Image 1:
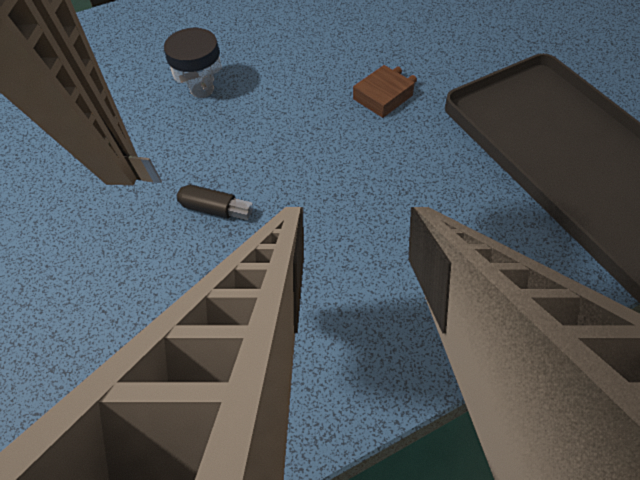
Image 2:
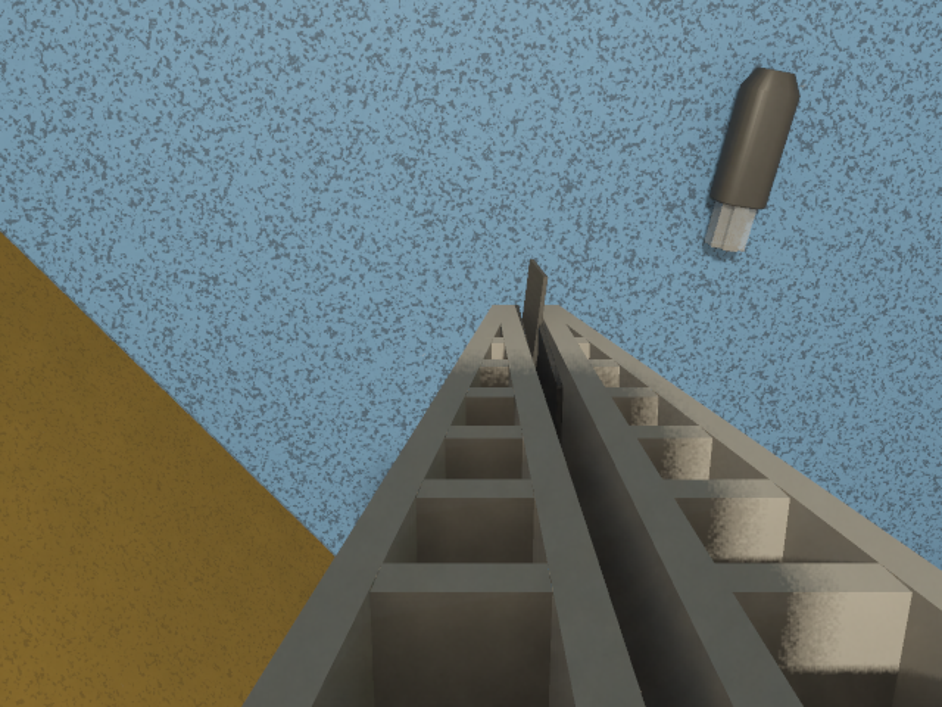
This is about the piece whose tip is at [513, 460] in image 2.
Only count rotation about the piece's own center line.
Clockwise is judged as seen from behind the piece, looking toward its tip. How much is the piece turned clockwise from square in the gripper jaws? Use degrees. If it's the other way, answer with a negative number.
-4.5
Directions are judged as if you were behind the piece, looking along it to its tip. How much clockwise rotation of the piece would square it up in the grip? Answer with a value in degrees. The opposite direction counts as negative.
4.5
